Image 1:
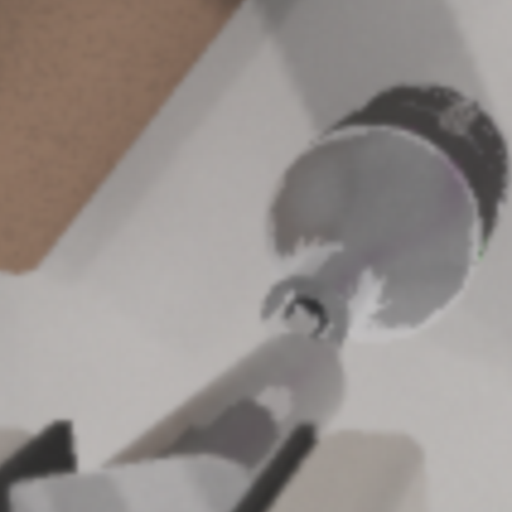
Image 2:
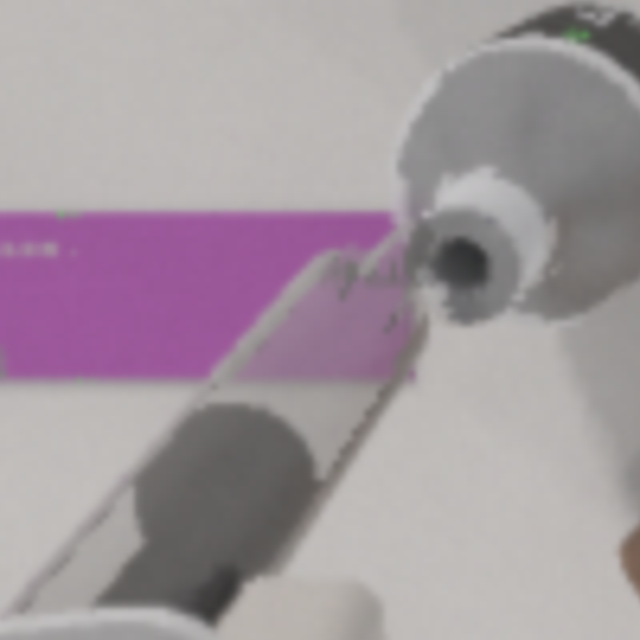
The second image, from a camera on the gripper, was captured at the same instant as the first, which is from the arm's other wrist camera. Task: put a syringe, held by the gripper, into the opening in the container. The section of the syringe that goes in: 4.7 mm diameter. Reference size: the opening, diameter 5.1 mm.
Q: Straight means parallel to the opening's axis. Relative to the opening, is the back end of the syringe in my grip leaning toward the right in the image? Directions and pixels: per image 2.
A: No

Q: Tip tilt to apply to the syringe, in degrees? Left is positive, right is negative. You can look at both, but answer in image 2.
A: +2°

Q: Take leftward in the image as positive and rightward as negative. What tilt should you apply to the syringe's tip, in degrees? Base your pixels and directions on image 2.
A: 2°

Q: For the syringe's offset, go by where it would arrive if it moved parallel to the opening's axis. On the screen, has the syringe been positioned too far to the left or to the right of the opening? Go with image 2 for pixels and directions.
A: It has been positioned too far to the left.

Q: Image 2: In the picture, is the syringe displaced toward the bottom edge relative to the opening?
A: No

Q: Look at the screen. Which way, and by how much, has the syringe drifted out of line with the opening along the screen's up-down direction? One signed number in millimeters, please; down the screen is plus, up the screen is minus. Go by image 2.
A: -2.9 mm

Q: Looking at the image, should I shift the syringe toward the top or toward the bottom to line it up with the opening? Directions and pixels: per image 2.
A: Shift it toward the bottom of the image.

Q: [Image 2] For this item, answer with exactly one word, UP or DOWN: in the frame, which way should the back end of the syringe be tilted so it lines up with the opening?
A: UP

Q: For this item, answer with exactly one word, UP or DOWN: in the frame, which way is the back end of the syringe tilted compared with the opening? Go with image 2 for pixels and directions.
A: DOWN

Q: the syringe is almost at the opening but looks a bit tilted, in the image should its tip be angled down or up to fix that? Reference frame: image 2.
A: its tip should be angled down.
